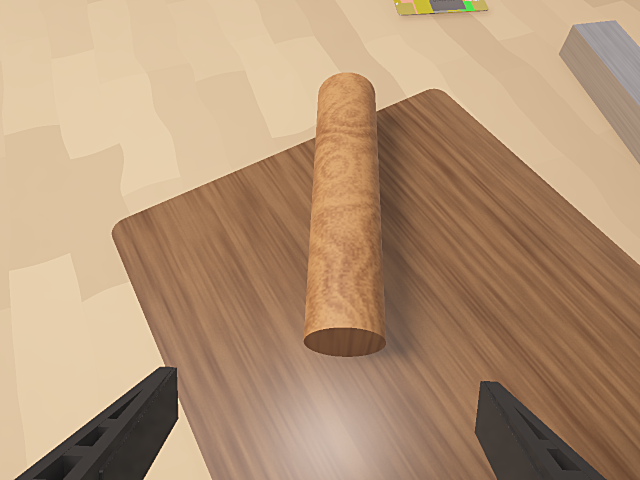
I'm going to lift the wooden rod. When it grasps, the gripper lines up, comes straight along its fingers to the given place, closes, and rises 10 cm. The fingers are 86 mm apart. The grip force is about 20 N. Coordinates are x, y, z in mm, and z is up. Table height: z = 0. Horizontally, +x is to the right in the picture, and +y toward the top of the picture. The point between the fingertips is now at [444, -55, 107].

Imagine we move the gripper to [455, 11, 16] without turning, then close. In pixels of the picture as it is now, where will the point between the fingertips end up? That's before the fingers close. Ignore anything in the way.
[344, 316]

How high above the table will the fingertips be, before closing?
16 mm

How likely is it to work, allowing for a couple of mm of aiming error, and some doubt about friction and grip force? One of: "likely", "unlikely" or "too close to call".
likely

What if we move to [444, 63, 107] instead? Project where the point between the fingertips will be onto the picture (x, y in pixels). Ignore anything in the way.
[324, 116]

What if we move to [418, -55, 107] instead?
[235, 399]

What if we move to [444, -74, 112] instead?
[327, 474]

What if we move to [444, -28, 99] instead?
[325, 324]
